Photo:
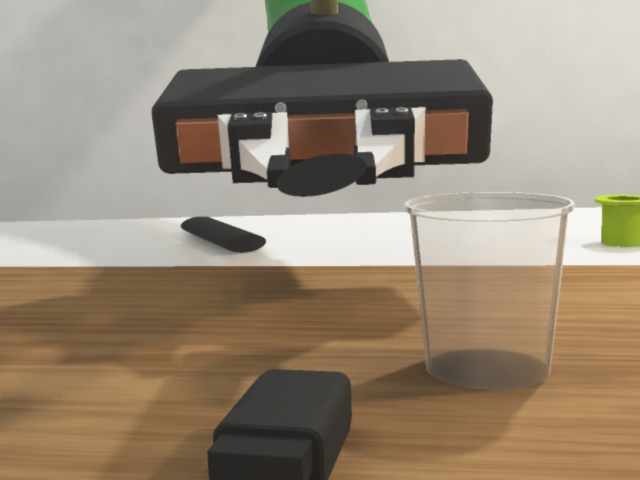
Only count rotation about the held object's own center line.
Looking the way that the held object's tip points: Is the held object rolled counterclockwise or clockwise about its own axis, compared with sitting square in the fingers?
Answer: clockwise
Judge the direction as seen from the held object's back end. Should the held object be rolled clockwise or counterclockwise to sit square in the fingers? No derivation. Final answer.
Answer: counterclockwise
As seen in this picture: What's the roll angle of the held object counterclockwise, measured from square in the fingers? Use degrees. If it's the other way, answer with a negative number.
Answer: 11
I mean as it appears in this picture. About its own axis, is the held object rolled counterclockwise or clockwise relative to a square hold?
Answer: counterclockwise
